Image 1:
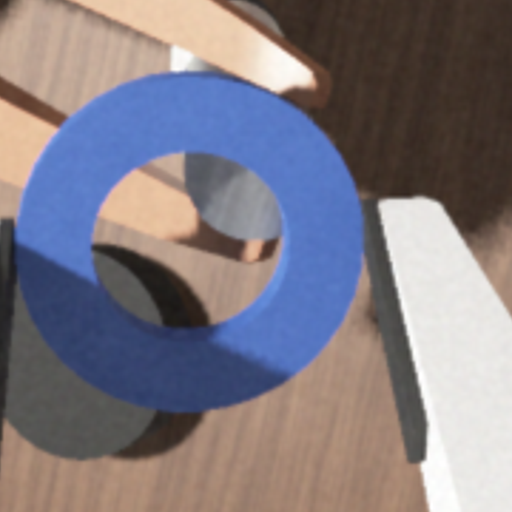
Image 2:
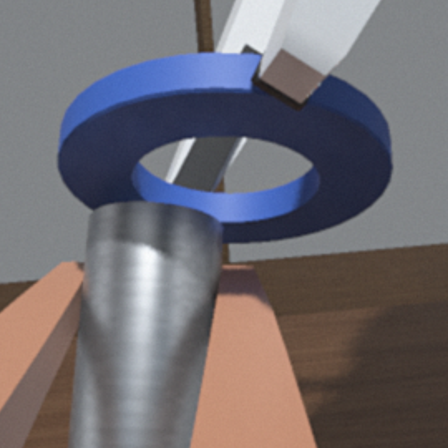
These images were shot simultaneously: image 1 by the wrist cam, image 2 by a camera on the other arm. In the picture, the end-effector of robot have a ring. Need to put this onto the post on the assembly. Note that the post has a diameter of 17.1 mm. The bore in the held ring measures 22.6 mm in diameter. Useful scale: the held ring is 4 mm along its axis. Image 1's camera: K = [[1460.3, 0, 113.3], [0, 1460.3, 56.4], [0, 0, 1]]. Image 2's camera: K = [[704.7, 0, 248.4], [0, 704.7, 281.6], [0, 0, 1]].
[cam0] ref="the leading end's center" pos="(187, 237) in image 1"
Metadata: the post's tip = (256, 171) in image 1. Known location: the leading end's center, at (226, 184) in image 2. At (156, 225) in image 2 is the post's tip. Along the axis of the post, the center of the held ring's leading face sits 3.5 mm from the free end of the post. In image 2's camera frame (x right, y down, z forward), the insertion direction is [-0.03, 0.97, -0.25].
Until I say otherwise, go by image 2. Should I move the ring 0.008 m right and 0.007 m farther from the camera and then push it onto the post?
No. That move goes the wrong way. Swing the ring's back end 4° closer to the camera, pivoting on its leading end. Shift the ring 0.008 m left and 0.007 m farther from the camera. Then push it straight on.
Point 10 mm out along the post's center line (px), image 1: (261, 195)
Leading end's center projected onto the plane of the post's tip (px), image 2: (224, 211)
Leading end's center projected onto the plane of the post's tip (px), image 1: (186, 227)
